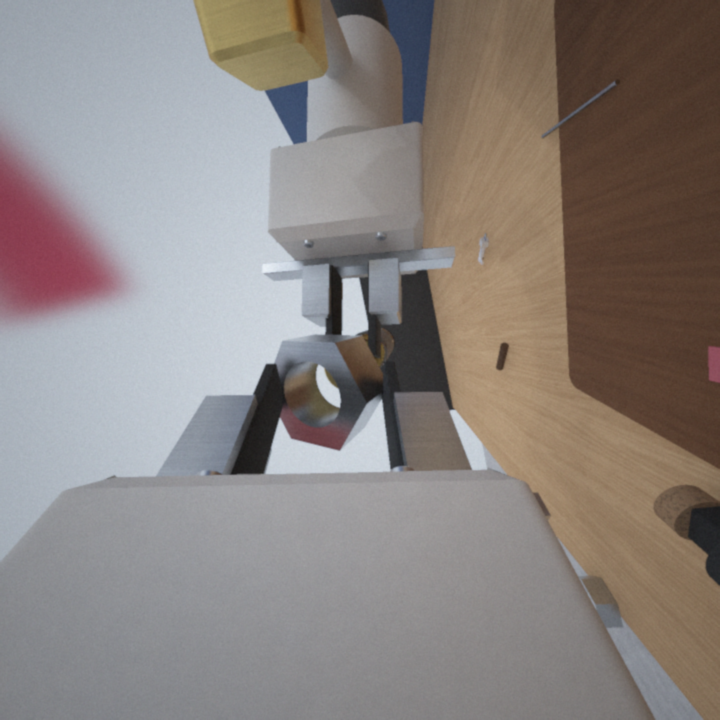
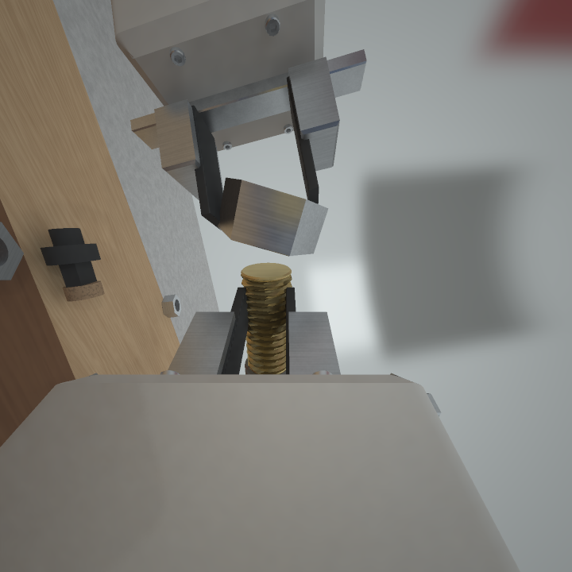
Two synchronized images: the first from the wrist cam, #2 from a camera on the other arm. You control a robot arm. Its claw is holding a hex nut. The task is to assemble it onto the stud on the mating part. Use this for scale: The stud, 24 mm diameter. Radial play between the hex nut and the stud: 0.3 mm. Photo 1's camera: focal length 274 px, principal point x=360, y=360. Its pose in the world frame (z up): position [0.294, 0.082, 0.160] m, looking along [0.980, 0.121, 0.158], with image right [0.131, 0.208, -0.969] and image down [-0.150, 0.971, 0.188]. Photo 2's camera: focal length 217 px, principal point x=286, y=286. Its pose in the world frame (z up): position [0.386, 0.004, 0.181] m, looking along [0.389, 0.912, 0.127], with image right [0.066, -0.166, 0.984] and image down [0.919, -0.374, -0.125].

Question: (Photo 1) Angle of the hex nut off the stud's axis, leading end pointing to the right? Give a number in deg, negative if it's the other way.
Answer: 16
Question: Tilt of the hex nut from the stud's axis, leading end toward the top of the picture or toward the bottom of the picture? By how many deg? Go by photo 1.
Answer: 3° up
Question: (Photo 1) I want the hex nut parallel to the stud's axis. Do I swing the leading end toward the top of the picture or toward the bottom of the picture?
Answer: Down
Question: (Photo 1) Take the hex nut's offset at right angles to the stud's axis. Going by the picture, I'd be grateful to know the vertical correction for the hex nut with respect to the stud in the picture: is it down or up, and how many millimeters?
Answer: Up, 3.0 mm
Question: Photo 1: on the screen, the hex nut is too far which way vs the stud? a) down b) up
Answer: a
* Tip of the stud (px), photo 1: x=347, y=367
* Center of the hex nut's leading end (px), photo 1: x=340, y=380
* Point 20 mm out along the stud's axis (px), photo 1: x=334, y=377
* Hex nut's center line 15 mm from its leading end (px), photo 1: x=319, y=390
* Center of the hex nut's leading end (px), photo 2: x=266, y=240
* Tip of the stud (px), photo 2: x=266, y=269
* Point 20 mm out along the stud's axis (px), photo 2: x=264, y=224
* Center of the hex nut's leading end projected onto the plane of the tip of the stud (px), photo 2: x=267, y=267
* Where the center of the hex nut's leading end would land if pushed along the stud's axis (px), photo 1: x=347, y=374
